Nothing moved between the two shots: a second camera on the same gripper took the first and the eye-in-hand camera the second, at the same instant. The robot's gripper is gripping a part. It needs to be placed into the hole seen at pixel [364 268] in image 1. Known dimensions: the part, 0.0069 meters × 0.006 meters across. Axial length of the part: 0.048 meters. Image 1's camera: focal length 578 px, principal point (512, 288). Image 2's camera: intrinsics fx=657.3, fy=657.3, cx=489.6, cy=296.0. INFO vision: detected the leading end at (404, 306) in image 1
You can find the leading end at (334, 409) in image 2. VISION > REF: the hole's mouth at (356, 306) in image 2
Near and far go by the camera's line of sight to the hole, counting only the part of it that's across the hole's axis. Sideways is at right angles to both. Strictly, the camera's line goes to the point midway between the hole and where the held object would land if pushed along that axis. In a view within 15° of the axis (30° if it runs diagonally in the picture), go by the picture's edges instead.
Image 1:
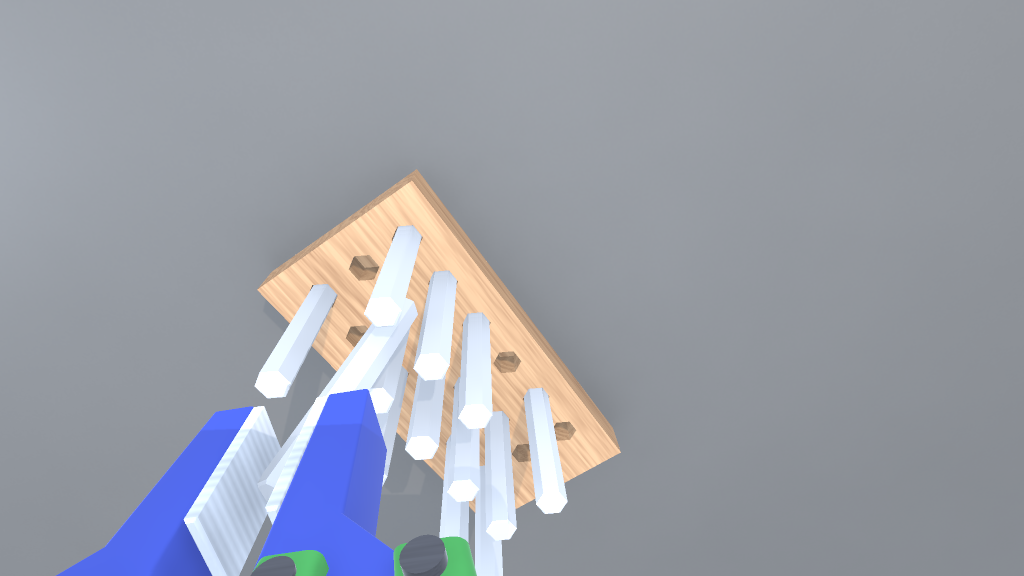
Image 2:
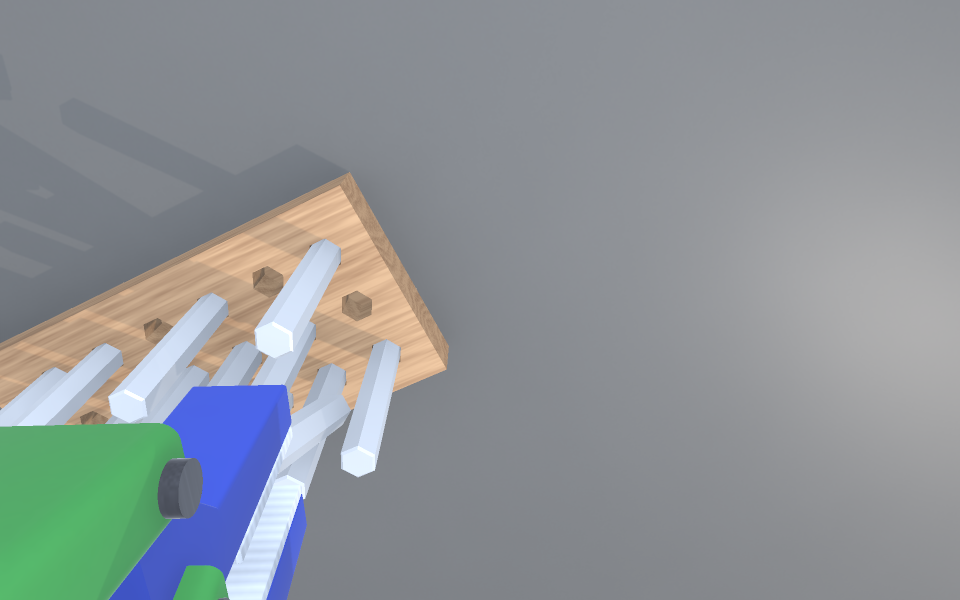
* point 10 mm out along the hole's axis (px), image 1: (356, 284)
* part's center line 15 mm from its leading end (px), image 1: (372, 352)
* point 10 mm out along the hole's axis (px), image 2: (348, 326)
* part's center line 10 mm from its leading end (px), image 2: (315, 422)
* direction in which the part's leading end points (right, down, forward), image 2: [0.13, -0.08, 0.99]
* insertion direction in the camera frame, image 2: [-0.02, -0.41, 0.91]
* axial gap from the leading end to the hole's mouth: 22.1 mm
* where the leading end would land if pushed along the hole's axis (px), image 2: (354, 354)
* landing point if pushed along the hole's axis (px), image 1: (414, 266)
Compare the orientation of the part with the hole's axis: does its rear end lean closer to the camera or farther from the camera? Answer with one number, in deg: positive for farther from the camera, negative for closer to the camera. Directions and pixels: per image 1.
18
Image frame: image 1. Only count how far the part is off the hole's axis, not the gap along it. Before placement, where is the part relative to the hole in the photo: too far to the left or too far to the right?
It's too far to the right.
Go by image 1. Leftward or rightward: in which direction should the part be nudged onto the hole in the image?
Leftward
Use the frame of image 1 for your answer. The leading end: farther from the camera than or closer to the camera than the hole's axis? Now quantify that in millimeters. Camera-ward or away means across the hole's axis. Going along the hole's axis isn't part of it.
5.0 mm closer
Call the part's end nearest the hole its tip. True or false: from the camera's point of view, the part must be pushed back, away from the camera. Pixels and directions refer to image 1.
True
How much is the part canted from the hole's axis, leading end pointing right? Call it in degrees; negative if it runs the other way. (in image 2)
15
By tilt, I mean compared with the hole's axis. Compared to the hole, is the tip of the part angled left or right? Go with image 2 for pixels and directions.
Right.
